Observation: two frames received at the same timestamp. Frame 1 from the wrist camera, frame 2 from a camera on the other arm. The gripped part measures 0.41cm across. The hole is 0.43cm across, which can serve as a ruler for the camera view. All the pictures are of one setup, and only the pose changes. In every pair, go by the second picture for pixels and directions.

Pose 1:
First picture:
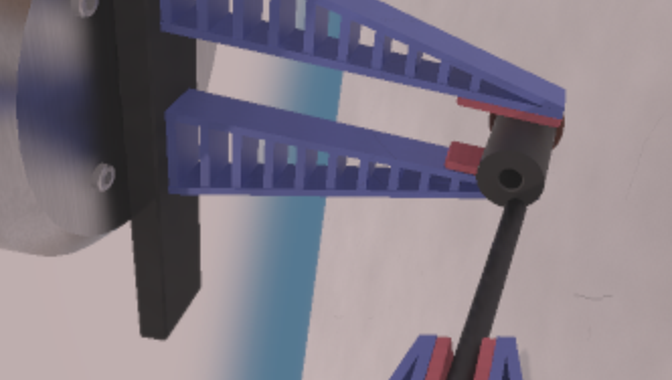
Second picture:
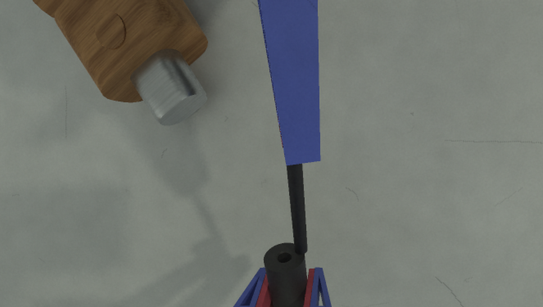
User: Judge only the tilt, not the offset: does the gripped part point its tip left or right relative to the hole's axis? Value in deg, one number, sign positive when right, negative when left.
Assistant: -1
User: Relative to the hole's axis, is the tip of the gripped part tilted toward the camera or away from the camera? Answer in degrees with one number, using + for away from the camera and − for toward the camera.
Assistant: 2
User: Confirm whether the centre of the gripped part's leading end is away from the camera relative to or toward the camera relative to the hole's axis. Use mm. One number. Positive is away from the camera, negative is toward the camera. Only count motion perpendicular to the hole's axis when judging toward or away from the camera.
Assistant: 1
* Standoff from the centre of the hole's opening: 0 mm

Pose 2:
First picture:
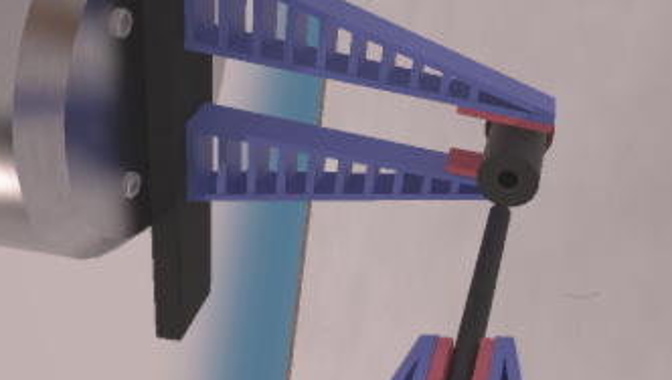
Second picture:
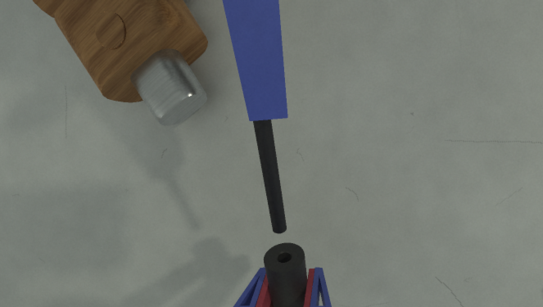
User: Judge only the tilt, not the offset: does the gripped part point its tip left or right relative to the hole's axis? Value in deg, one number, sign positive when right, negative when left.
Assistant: 0
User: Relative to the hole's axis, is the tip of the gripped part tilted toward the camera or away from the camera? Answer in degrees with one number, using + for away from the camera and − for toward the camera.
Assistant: 0
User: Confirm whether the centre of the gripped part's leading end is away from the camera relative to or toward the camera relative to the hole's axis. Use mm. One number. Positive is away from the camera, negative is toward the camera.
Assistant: 0
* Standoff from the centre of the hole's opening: 11 mm

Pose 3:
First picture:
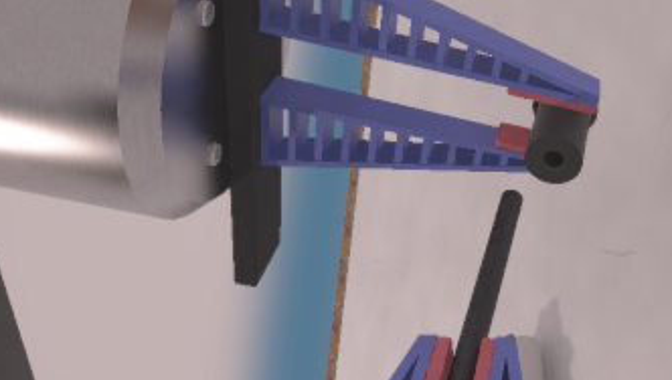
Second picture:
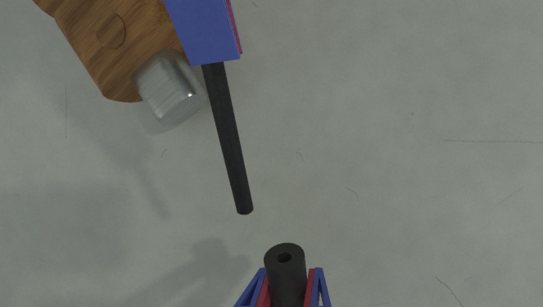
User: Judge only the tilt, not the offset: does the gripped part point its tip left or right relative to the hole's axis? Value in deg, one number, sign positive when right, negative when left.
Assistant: 0
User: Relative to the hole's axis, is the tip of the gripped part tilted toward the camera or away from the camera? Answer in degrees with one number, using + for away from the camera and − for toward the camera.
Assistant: 0
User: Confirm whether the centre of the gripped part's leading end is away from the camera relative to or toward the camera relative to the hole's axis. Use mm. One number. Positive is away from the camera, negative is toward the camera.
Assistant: -4
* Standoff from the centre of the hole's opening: 22 mm

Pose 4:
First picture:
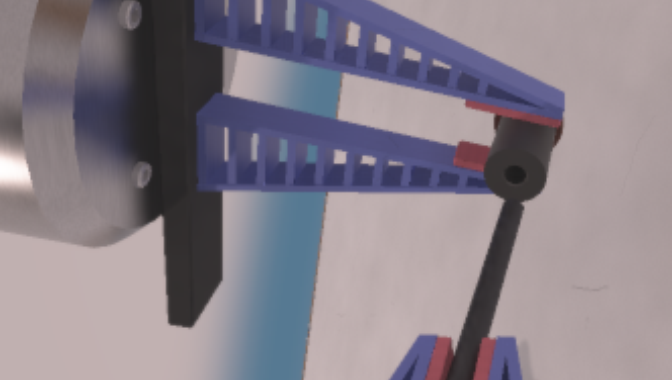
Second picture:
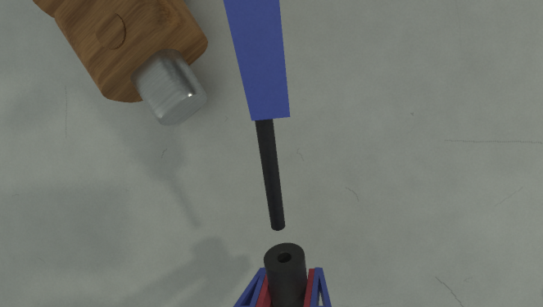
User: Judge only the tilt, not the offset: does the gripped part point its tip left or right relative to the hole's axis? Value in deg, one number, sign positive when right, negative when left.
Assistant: -1
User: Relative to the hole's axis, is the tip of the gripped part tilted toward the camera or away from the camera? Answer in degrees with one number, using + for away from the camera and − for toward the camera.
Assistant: 2
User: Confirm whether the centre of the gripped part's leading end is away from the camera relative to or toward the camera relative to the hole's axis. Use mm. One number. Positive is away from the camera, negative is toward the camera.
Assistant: 1
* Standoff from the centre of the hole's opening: 11 mm

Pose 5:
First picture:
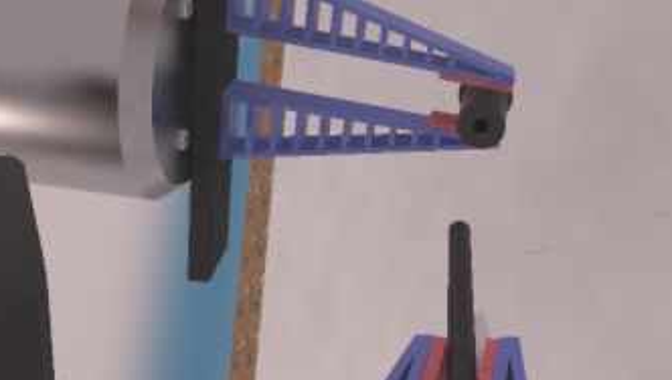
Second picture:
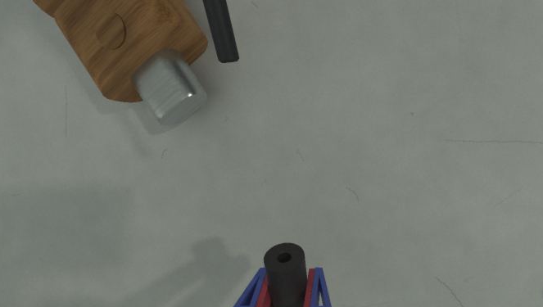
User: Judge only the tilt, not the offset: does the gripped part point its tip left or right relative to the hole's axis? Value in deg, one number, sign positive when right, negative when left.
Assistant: 3
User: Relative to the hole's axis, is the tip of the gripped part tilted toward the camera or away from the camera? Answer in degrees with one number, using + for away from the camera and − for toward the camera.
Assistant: -6
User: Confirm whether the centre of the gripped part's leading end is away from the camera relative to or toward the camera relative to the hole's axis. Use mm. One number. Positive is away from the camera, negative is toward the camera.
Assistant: 0
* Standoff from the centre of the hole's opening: 56 mm
